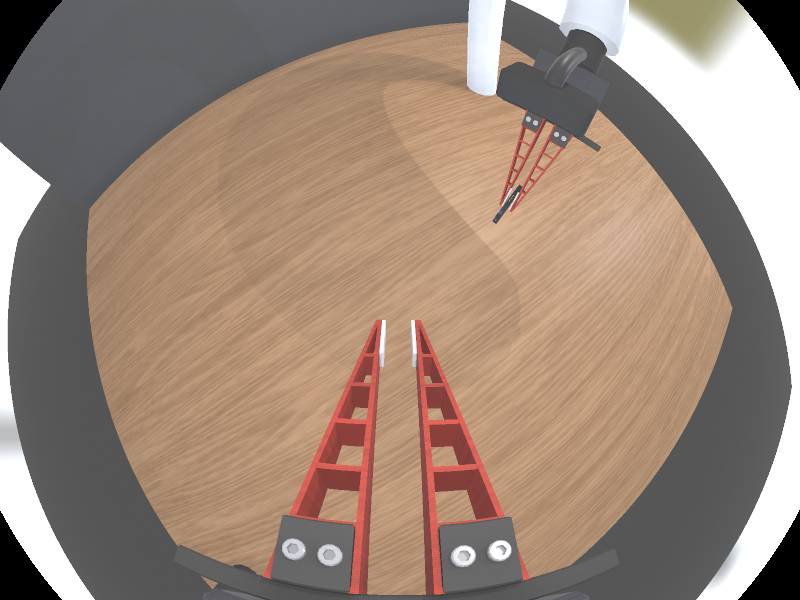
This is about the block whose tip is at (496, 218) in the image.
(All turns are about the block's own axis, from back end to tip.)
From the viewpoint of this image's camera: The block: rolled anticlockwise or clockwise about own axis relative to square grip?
clockwise
